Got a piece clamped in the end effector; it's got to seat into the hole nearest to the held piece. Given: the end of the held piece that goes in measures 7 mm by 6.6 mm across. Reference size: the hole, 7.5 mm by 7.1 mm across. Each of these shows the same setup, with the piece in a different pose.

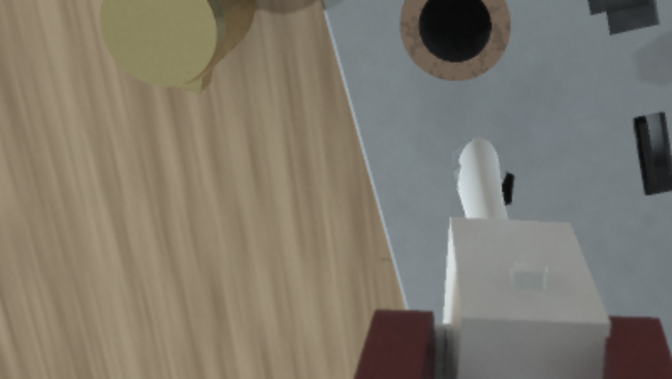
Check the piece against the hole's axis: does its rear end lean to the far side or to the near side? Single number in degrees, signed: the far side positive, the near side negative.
-2

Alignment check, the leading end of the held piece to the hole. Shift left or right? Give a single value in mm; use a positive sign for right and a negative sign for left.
2.7

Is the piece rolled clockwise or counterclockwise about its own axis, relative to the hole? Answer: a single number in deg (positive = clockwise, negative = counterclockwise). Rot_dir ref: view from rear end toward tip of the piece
17

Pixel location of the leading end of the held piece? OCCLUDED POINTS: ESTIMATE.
[475, 161]

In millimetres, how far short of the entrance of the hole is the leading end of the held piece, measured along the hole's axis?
11.9 mm

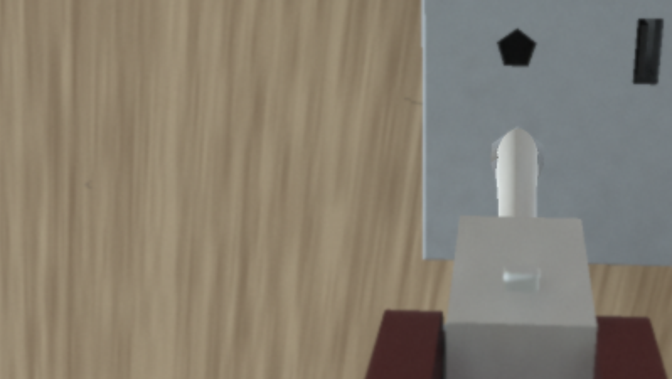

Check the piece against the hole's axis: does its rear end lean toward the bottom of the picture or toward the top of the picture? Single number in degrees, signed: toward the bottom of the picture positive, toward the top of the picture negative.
0

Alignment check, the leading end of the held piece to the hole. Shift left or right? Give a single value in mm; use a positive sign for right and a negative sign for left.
0.0

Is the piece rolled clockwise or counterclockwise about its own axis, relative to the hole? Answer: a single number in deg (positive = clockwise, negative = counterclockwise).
0

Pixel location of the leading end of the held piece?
[517, 151]

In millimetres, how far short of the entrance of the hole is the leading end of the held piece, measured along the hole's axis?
Can't tell exactly when looking along the axis: about 45 to 68 mm. A look from the side would settle it.

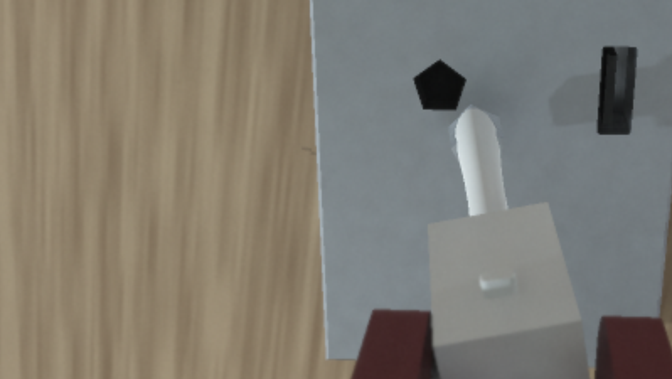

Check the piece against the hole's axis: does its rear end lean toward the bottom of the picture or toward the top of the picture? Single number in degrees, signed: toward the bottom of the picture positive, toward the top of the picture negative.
4

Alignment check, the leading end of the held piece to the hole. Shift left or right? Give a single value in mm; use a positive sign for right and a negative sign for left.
-5.1

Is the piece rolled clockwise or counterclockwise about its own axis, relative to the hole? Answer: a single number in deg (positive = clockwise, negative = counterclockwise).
-11

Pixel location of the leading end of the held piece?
[475, 128]

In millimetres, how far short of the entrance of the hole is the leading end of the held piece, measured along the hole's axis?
Can't tell exactly when looking along the axis: about 0 to 9 mm. A look from the side would settle it.

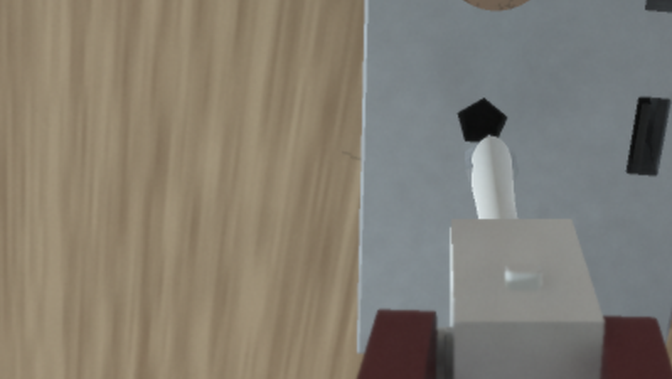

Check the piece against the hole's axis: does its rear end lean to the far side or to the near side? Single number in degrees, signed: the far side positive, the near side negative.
-8

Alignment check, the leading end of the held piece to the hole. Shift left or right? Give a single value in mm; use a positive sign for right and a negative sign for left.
-1.5

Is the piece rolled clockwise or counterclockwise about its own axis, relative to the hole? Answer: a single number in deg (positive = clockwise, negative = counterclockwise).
-4

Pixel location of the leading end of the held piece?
[489, 159]

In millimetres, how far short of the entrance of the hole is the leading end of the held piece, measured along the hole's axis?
12.7 mm

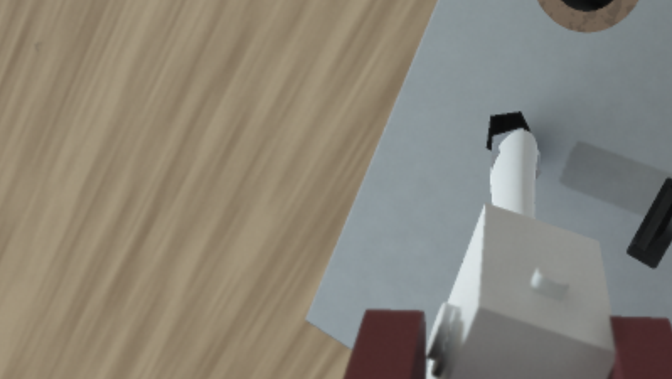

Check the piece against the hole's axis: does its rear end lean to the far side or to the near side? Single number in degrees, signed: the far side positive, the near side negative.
-15

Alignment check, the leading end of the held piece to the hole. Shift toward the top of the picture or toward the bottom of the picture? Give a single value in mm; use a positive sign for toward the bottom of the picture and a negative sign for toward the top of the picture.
-2.1

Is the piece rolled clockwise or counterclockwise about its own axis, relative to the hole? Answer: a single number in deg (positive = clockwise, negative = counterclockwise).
-5

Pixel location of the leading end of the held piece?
[513, 151]

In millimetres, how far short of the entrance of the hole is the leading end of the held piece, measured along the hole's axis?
3.2 mm

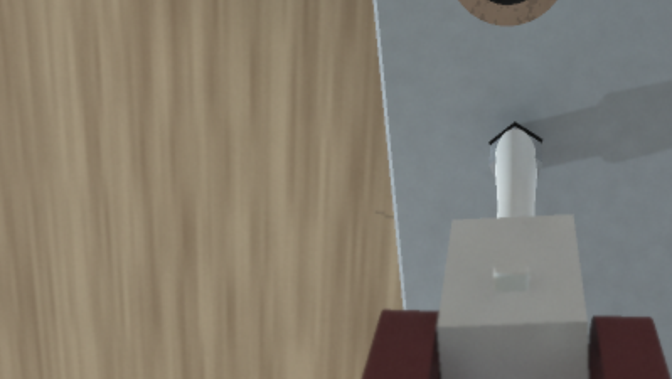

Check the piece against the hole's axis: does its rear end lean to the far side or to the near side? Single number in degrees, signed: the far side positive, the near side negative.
0

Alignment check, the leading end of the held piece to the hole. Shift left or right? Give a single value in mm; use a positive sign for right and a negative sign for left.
0.0

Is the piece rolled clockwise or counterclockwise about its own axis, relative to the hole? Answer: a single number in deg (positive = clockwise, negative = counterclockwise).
0

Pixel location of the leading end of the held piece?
[516, 151]

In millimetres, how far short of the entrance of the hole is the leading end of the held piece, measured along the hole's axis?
0.2 mm

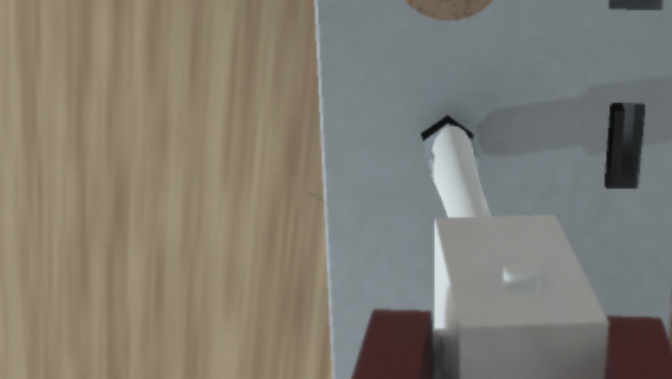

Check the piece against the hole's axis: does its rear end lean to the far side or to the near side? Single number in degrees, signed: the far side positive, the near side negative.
-2

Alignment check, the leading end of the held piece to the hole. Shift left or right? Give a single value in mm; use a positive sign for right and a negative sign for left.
-0.2

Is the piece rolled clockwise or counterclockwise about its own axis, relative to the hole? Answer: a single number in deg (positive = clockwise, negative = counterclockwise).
0

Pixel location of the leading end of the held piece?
[447, 148]

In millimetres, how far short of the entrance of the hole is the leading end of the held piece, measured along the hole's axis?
2.7 mm
